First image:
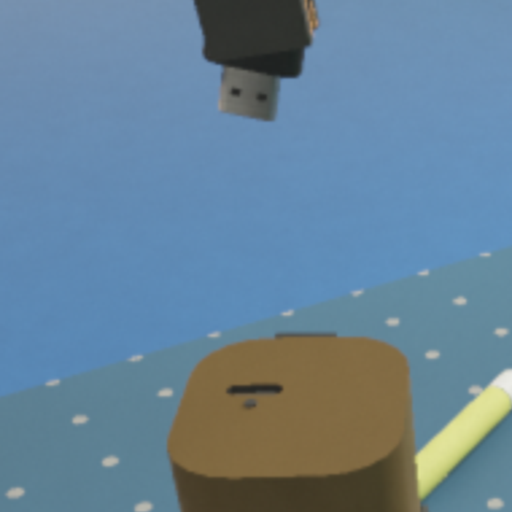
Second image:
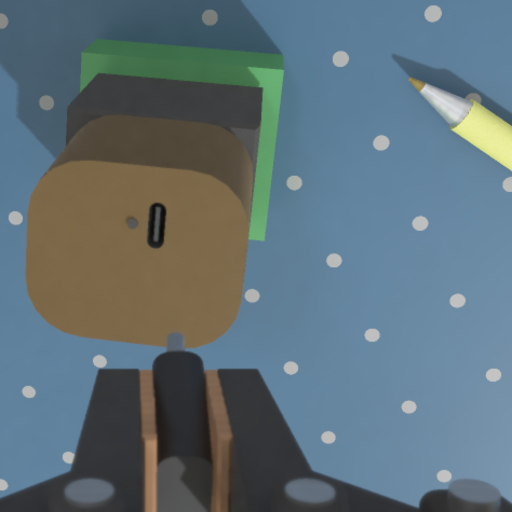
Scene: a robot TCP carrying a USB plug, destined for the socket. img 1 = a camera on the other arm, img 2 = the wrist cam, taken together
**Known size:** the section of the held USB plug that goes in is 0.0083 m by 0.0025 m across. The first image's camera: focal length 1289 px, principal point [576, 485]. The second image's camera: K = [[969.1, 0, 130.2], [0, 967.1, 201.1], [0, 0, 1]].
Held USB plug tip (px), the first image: [247, 115]
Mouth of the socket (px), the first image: [254, 389]
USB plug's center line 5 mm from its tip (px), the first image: [250, 81]
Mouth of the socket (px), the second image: [156, 225]
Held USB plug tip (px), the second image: [175, 353]
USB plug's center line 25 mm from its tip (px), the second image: [183, 490]
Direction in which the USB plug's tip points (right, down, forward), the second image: [0.00, -0.52, 0.85]
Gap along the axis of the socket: 42 mm
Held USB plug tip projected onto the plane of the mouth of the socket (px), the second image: [197, 248]
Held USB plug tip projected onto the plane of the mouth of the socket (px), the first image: [283, 364]
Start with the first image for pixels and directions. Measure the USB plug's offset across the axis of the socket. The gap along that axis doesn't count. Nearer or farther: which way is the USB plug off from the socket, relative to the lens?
Farther
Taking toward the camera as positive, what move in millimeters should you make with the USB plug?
7 mm
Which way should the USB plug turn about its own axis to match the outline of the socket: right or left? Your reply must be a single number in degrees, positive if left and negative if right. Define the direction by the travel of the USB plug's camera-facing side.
3
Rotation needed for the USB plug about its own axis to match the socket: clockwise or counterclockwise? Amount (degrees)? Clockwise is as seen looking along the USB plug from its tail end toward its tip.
Clockwise, 3 degrees
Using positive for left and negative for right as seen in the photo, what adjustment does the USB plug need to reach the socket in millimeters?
+5 mm
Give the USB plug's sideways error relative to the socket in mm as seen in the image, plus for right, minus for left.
+5 mm
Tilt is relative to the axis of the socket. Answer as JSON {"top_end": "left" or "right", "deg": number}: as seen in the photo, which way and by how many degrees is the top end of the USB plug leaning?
{"top_end": "right", "deg": 14}
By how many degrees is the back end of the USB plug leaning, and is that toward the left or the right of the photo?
14°, toward the right.
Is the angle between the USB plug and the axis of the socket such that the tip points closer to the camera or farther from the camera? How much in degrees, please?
Closer, 6 degrees
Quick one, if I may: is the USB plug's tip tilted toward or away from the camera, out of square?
Toward
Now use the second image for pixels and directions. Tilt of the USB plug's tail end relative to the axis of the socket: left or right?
Right
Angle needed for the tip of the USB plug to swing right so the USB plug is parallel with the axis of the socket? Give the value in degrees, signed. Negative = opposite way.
11
